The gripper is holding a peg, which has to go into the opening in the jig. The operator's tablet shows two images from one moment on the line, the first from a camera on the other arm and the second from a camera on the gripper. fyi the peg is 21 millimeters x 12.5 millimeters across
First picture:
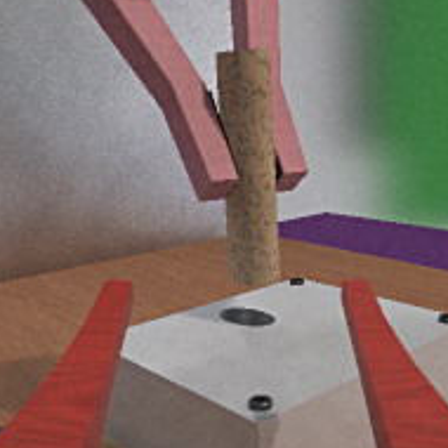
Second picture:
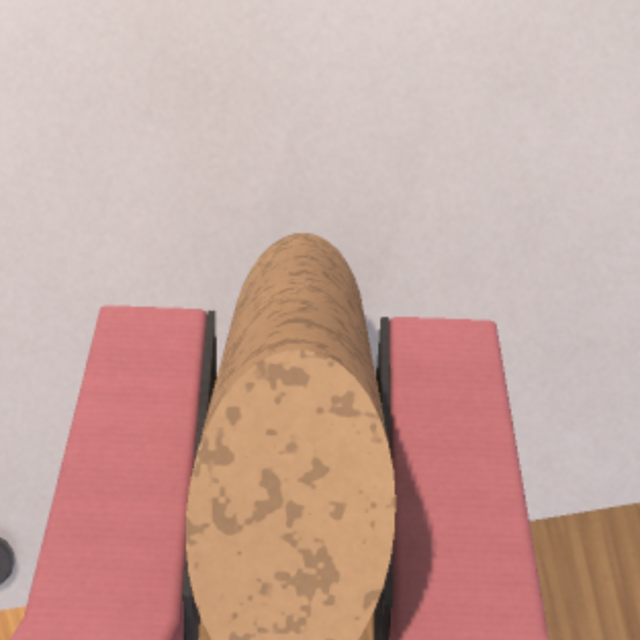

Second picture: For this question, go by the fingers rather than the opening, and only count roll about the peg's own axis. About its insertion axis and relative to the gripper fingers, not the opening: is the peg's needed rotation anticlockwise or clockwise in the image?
anticlockwise
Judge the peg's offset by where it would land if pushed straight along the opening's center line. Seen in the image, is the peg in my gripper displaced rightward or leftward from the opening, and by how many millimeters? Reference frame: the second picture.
Leftward, 0.8 mm
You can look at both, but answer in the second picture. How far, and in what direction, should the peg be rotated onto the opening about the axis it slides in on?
14.4 degrees counterclockwise
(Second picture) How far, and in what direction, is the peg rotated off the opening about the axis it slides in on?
14.4 degrees clockwise
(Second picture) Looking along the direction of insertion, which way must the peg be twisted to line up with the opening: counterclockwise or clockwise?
counterclockwise
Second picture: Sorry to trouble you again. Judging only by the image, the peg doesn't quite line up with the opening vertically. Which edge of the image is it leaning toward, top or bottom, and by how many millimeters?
Top, 4.6 mm
